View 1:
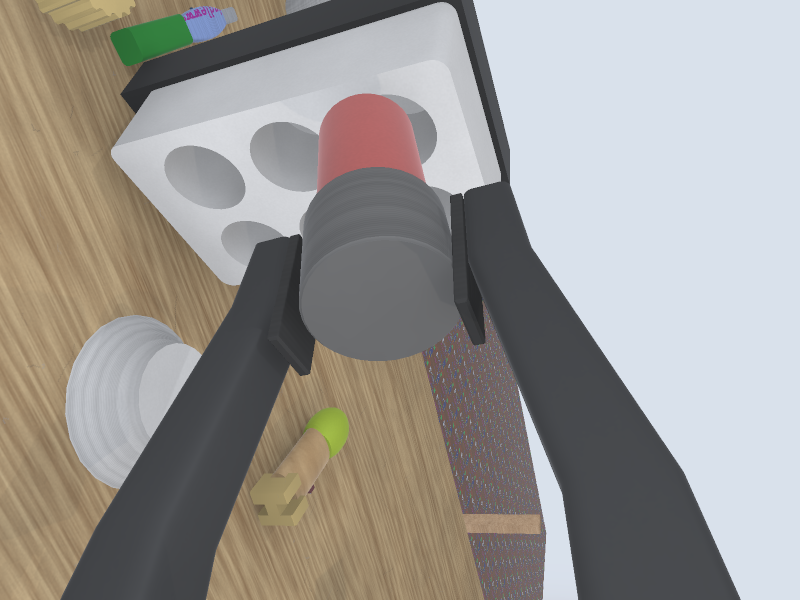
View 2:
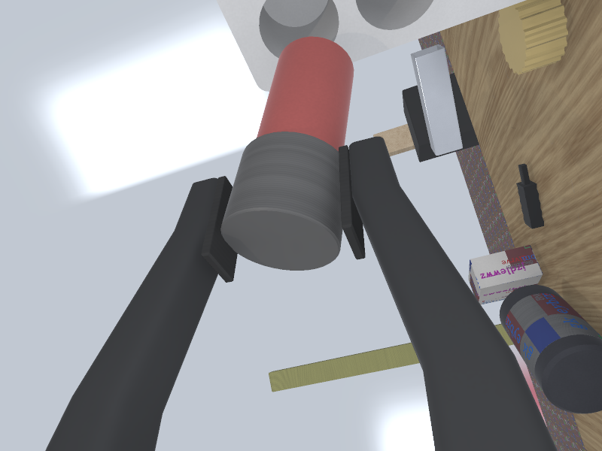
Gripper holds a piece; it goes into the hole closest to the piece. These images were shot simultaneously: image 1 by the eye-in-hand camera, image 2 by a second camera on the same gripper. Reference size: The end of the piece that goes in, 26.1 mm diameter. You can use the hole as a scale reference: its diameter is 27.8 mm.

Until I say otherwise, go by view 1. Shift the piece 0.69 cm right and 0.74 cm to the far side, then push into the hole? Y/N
No. Tilt the piece's back end 9 degrees left and 13 degrees to the far side, pivoting on its leading end. Then make that move, and guide it straight in.
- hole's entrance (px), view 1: (391, 135)
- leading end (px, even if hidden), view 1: (366, 137)
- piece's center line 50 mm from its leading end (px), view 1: (377, 242)
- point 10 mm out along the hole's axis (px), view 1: (387, 156)
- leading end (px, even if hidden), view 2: (316, 67)
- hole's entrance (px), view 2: (299, 25)
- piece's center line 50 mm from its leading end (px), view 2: (292, 182)
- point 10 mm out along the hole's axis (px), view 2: (300, 38)
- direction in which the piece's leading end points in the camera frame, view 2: [0.15, -0.84, 0.52]
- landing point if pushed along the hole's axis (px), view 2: (313, 49)
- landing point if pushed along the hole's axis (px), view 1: (373, 109)
